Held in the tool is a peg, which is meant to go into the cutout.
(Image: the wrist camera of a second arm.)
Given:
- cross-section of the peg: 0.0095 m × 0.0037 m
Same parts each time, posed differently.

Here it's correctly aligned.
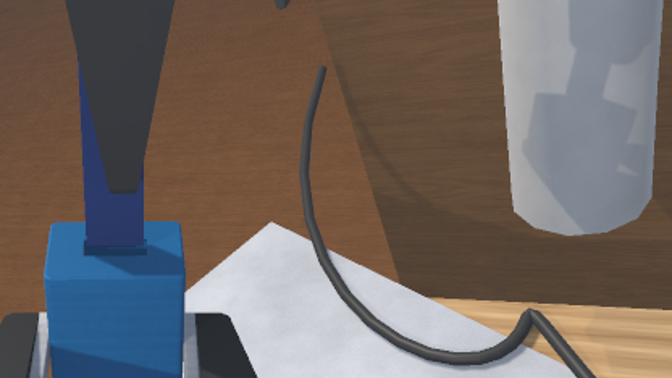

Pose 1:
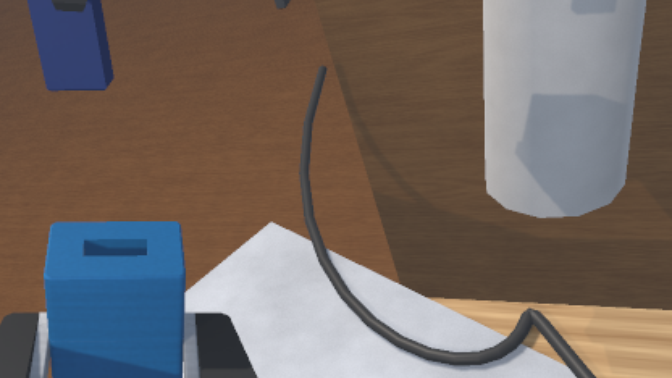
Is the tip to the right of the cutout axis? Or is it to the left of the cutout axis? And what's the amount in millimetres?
5 mm left
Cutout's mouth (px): (115,247)
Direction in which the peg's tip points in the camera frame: [0.14, 0.82, 0.56]
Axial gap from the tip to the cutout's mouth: 29 mm

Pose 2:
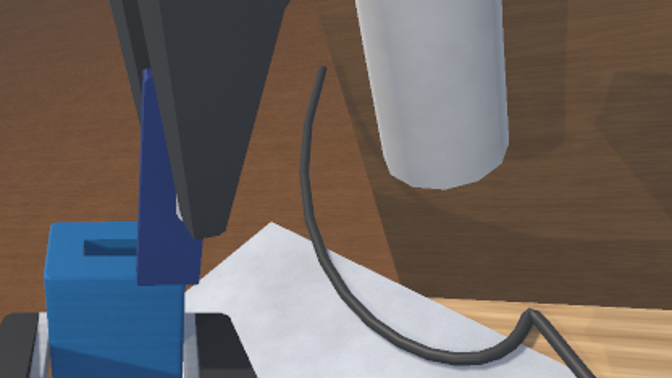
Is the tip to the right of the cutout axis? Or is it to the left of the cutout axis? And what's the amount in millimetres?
8 mm right
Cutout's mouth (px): (115,247)
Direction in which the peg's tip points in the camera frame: [-0.03, 0.79, 0.61]
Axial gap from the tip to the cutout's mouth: 2 mm
